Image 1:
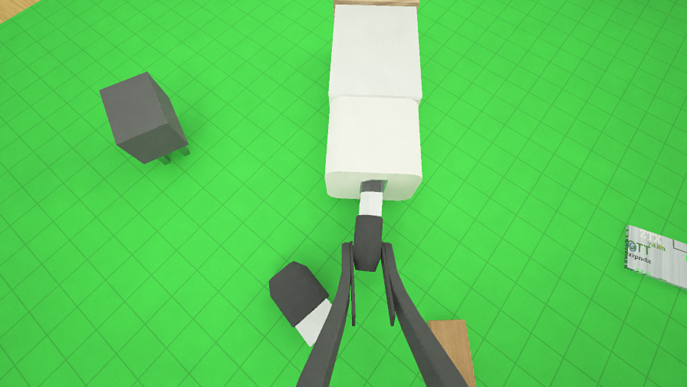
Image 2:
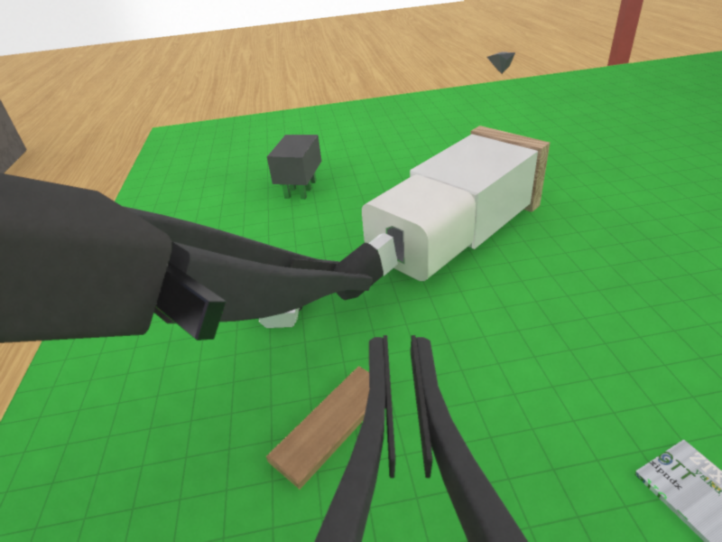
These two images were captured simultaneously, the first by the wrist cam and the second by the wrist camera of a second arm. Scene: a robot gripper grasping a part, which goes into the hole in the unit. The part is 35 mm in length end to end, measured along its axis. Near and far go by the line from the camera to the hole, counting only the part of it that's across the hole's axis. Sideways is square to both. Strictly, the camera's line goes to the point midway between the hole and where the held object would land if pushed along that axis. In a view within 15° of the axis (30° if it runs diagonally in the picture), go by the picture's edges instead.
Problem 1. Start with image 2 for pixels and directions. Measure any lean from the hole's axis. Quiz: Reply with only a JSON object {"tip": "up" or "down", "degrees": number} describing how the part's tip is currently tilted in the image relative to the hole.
{"tip": "up", "degrees": 4}
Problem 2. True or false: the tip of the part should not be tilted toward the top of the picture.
True
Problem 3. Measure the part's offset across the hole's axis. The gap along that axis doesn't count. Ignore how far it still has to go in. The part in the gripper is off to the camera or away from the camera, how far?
Away from the camera, 0.9 mm.
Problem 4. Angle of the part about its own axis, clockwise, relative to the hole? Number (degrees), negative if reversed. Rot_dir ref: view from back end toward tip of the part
0
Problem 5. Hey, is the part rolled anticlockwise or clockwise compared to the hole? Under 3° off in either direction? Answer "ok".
ok
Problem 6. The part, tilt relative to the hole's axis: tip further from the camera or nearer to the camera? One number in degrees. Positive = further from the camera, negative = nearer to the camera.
-8
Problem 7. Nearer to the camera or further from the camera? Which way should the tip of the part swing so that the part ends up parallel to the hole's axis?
Further
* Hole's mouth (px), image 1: (372, 188)
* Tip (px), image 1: (370, 195)
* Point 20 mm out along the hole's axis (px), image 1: (372, 228)
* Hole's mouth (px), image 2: (395, 243)
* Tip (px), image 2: (388, 247)
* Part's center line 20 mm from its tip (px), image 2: (360, 269)
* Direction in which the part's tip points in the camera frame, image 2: [0.71, -0.56, 0.42]
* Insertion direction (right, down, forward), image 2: [0.69, -0.47, 0.54]
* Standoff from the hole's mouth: 3.9 mm
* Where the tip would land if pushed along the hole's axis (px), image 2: (393, 243)
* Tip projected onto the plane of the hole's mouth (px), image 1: (370, 188)
